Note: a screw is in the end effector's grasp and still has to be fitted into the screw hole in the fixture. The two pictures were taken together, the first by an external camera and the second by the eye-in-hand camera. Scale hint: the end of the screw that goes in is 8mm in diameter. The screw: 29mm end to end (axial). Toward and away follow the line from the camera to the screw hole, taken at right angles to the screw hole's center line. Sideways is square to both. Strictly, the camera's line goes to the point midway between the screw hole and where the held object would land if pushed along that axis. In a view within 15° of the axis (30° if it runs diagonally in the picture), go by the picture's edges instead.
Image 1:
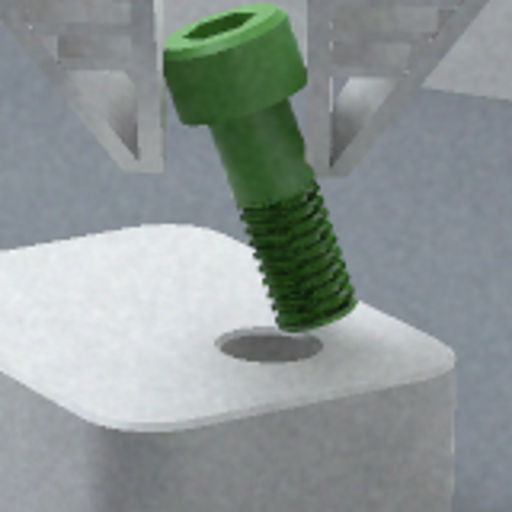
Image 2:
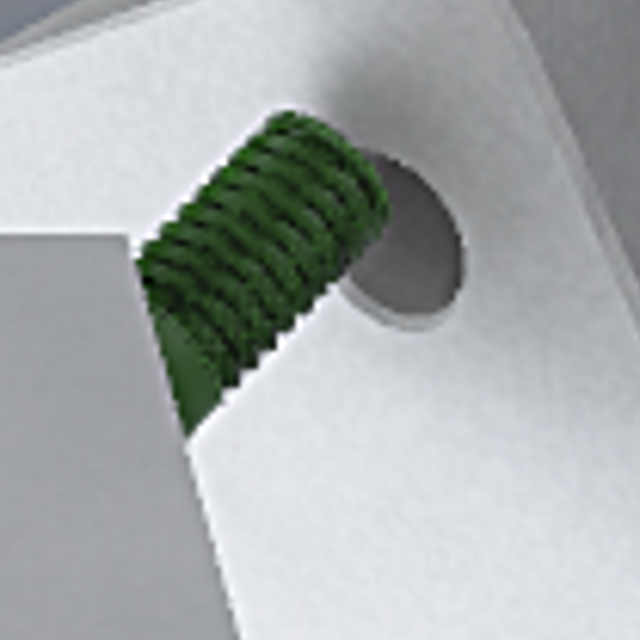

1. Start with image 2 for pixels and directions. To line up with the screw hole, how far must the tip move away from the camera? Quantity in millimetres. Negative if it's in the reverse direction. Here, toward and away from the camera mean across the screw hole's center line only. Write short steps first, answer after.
Image 2: tip at (330, 170), screw hole at (385, 241)
Image 1: tip at (318, 316), screw hole at (268, 344)
Let g be the gap along the axis, d the offset away from image 2's camera, and s the offset downward in image 2
s ≈ -4.3 mm
In image 2 it looks 0.2 mm out along the axis: 0.74 g + 0.67 d + 0.01 s = 0.2
In image 1 it looks 4.4 mm across the axis (right is positive): -0.74 d - 0.67 s = 4.4
Solving: g = 2.2 mm, d = -2.1 mm
So: +2.1

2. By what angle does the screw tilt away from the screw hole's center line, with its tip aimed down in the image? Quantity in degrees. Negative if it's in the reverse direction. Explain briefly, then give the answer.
Tip at (330, 170)
10 mm back along its center line: (195, 310)
If it were straight, that would be at (193, 259)
The difference has a component of 42.9 px down in the image
At about 21.68 px/mm, that's 42.9 / 21.68 = 2.0 mm
Its tail end leans asin(2.0 / 10) = 12° that way, so its tip points up in the image
So: -12

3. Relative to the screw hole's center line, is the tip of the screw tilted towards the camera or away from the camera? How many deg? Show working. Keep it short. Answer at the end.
If it were straight, the screw would be seen about 48° from end-on
It's seen about 64° from end-on
Its tail end leans 64 - 48 = 16° away from the camera, so its tip points towards the camera
So: Towards, 16°
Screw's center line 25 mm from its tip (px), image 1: (232, 65)
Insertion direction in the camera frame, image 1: [0.02, 0.95, 0.31]
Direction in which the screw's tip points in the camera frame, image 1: [0.34, 0.91, 0.22]
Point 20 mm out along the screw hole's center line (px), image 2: (110, 429)
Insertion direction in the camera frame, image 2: [0.68, -0.45, 0.58]
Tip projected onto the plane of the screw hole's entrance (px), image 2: (360, 150)
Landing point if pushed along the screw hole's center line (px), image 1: (317, 339)
